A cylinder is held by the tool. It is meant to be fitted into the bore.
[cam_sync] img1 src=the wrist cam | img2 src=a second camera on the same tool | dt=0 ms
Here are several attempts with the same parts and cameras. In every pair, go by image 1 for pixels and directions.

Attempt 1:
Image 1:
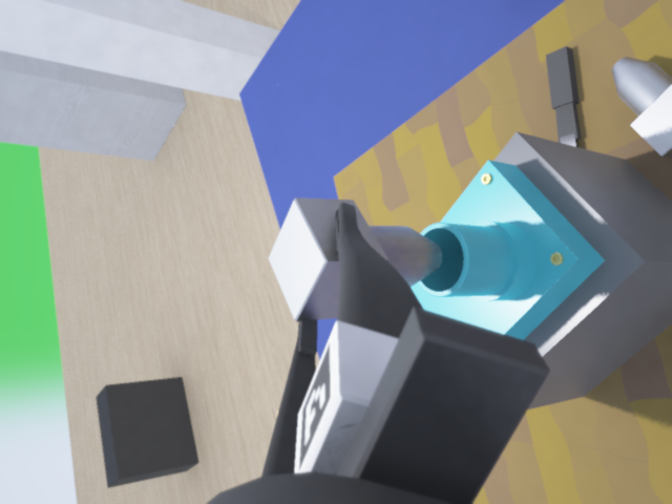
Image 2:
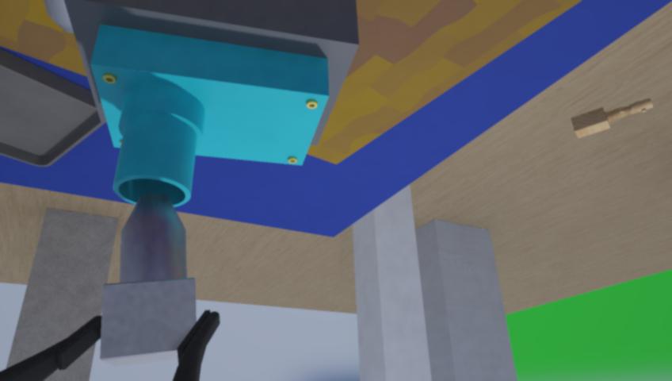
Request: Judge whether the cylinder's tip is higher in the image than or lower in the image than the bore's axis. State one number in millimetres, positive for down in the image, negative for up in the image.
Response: -1.1
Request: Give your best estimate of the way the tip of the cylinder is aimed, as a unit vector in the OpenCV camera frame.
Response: [0.86, 0.00, 0.51]

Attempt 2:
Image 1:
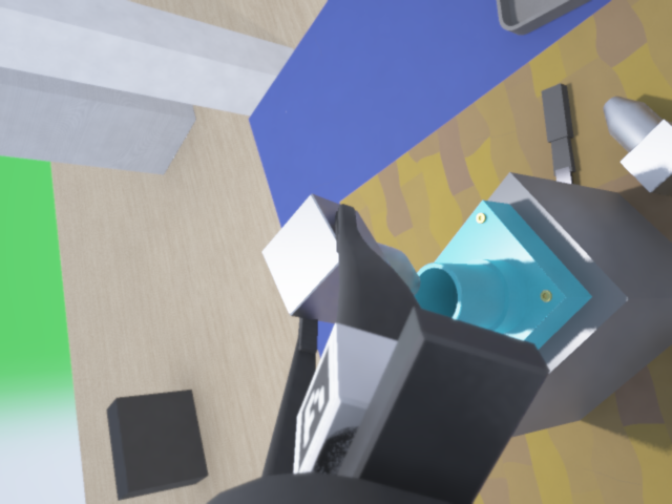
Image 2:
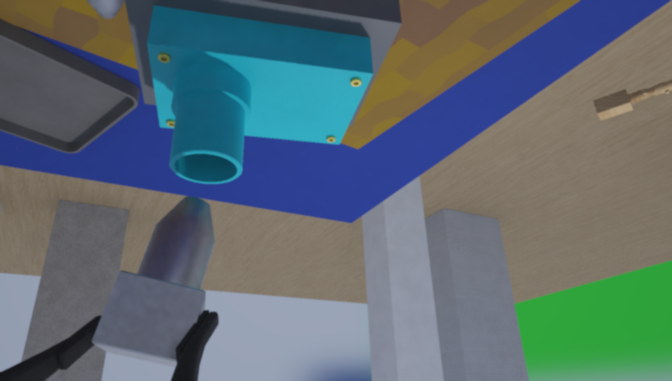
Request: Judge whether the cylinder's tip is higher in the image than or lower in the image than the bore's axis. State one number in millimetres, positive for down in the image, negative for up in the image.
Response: -5.0
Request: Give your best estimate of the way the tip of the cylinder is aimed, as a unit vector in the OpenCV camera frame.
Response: [0.69, 0.22, 0.69]

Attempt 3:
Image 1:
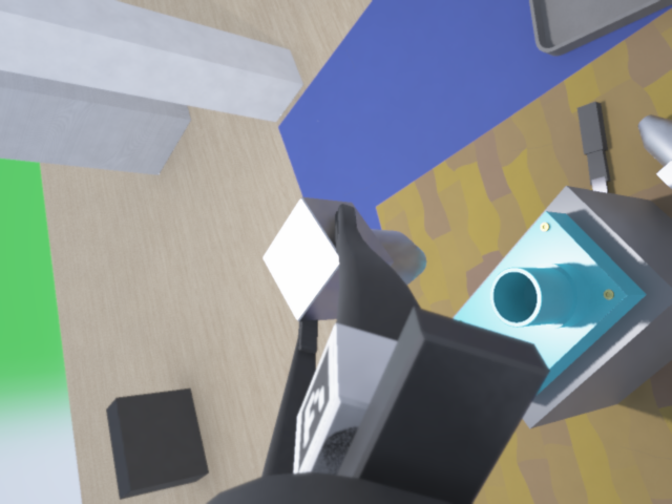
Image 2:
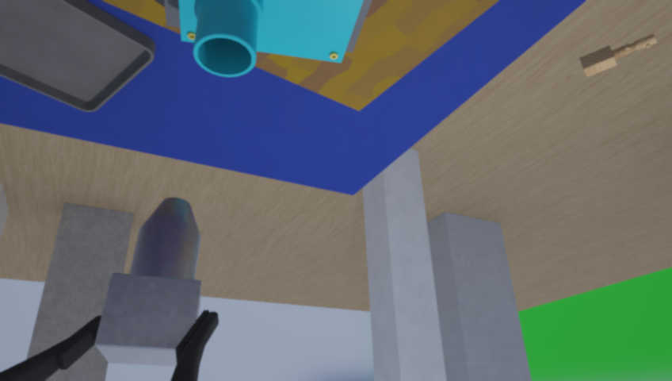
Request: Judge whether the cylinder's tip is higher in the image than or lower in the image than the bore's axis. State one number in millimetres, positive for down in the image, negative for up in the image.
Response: -14.4
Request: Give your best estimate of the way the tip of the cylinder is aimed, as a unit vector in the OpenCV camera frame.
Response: [0.74, 0.04, 0.67]

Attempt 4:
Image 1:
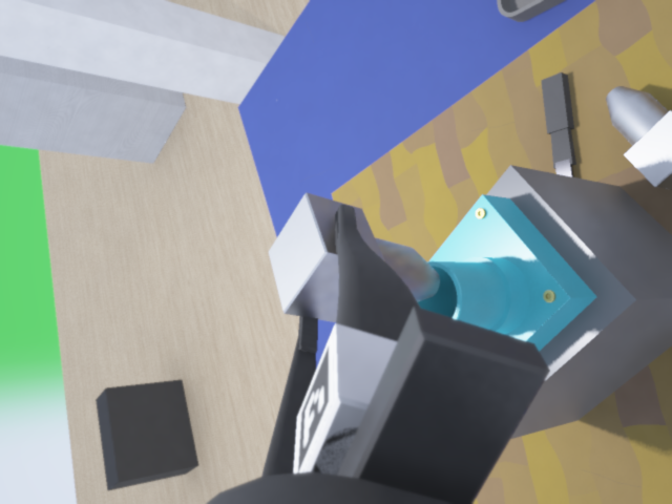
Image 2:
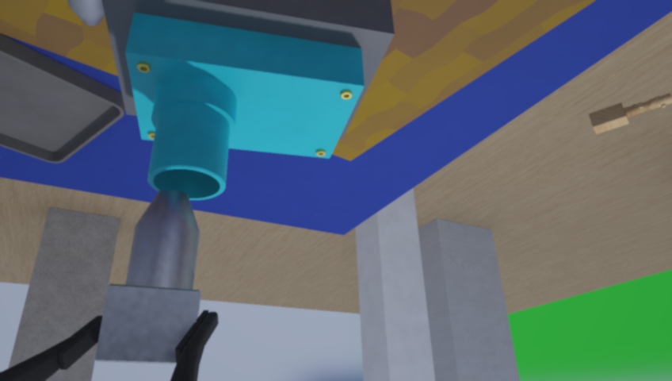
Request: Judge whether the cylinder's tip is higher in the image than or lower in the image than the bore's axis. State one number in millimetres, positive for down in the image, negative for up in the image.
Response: -5.0
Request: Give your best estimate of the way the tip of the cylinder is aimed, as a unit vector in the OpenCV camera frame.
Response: [0.84, 0.21, 0.50]

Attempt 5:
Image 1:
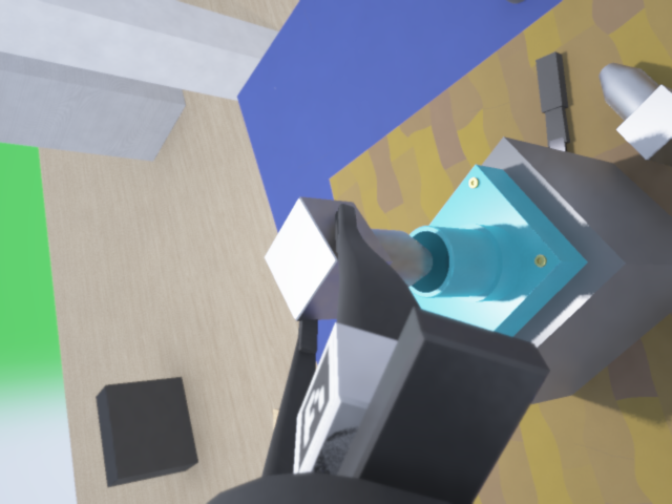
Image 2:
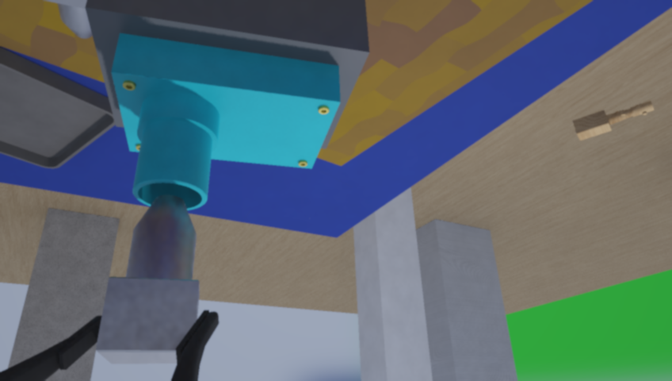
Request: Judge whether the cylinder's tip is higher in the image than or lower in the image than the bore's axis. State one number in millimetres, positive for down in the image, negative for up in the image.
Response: 0.0
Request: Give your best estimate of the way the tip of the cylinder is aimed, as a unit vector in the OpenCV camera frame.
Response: [0.79, 0.04, 0.61]

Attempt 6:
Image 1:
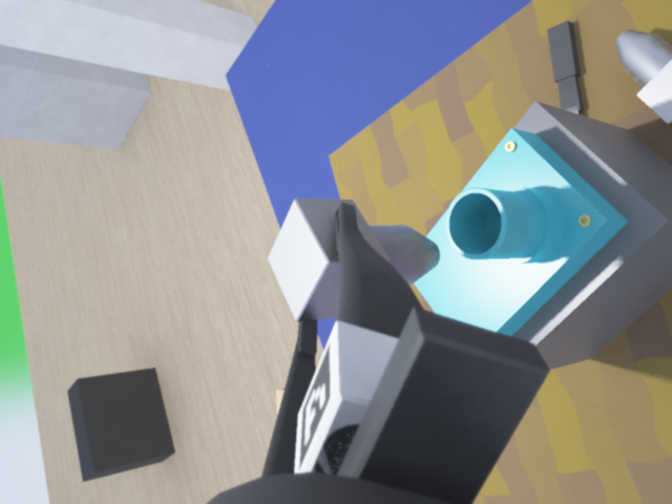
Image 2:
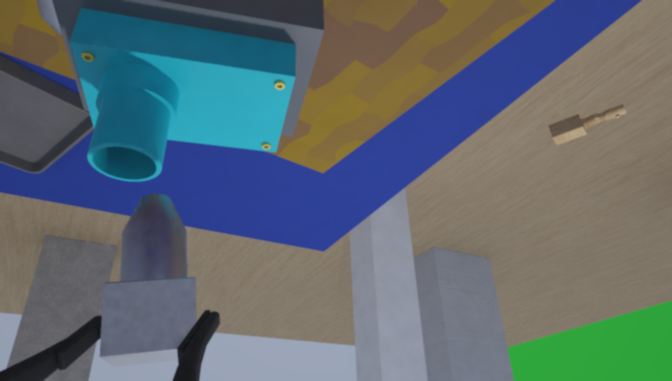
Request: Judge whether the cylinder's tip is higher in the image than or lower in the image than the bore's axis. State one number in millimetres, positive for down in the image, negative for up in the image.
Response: 11.3
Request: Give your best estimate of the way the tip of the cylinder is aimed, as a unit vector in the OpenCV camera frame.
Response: [0.84, -0.02, 0.54]
